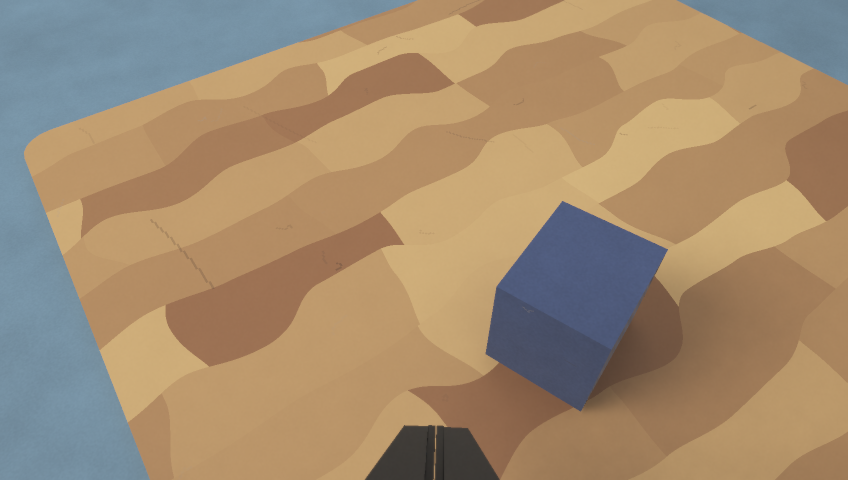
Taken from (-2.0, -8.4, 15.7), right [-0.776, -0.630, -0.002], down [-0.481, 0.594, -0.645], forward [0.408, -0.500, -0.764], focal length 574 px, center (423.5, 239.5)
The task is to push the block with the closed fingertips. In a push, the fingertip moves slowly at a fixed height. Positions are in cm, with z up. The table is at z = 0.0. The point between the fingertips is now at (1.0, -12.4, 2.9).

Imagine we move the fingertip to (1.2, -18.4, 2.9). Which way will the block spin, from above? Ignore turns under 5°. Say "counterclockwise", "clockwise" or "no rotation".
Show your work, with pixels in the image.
The push goes from (435, 434) to (560, 265).
In the image, it goes mostly up.
The center of mass is at (571, 304). Projected to the push's height, it's at (579, 282).
The push's line passes left of the center of mass.
Pushing up, left of the center of mass, turns it clockwise.
Answer: clockwise

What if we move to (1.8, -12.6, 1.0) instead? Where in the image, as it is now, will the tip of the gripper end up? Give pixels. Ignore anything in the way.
(413, 438)

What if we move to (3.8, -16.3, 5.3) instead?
(443, 208)

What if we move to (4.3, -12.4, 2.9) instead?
(332, 352)
